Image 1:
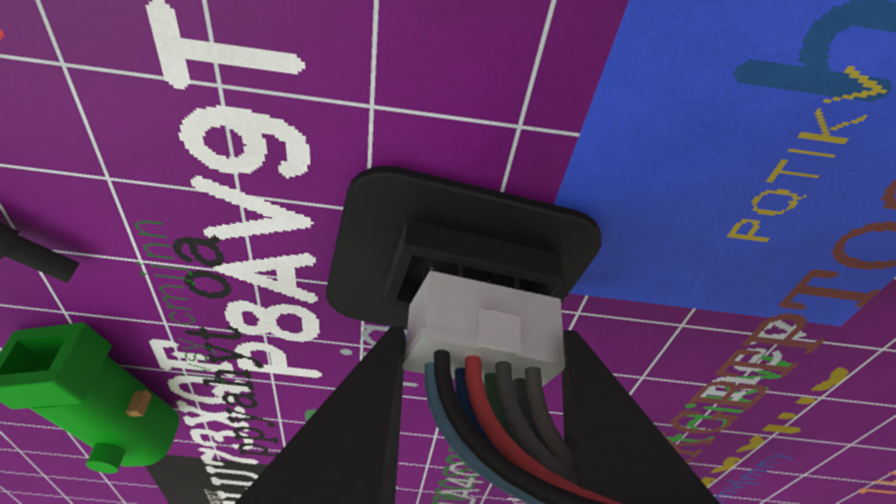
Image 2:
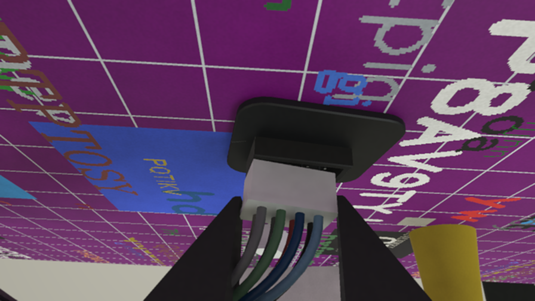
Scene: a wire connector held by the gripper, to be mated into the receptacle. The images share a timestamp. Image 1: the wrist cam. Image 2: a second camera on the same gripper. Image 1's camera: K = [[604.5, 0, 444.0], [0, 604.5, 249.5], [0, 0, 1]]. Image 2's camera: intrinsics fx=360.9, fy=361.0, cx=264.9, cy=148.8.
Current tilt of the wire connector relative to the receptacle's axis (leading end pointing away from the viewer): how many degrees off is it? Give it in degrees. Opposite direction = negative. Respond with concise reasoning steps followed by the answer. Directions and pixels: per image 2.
If it were straight, the wire connector would be seen about 67° from end-on
It's seen about 60° from end-on
Its tail end leans 67 - 60 = 7° toward the viewer, so its leading end points away from the viewer
=> 7
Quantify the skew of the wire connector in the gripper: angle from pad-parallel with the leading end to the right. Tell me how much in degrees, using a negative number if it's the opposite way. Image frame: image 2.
0
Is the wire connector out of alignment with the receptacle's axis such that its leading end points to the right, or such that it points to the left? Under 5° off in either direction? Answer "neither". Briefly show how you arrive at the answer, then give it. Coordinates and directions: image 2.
Leading end at (288, 176)
10 mm back along its center line: (288, 203)
If it were straight, that would be at (288, 205)
The difference has a component of 0.1 px to the left
At about 3.14 px/mm, that's 0.1 / 3.14 = 0.0 mm
Its tail end leans asin(0.0 / 10) = 0° that way
=> neither
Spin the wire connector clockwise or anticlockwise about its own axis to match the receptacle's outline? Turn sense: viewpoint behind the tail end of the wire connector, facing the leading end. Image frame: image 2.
anticlockwise
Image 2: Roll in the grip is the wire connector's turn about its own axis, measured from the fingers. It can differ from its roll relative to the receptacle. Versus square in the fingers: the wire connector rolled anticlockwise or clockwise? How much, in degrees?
clockwise, 21°
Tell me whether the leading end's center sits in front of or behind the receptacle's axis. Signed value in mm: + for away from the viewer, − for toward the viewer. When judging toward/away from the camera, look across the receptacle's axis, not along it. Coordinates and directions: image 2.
-0.8
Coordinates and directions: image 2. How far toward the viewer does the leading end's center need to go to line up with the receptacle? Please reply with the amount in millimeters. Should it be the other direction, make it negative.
-0.8
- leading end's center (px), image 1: (483, 301)
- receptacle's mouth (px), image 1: (470, 292)
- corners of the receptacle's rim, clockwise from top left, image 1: (412, 254), (548, 284), (521, 325), (395, 300)
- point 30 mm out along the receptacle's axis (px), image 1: (465, 433)
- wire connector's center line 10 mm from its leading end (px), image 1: (482, 346)
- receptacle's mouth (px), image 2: (296, 173)
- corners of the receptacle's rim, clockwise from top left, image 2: (259, 159), (344, 169), (328, 185), (252, 177)
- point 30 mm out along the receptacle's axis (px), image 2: (296, 265)
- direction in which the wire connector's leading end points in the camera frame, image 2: [0.05, -0.82, 0.56]
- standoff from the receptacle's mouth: 1.4 mm
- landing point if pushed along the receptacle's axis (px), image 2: (288, 172)
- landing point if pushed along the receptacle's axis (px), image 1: (483, 295)
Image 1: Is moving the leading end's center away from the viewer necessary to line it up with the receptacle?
no
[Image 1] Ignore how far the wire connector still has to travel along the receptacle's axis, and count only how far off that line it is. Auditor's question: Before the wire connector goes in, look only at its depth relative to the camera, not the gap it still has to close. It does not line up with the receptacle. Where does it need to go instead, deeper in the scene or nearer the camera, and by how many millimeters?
Nearer the camera, 0.9 mm
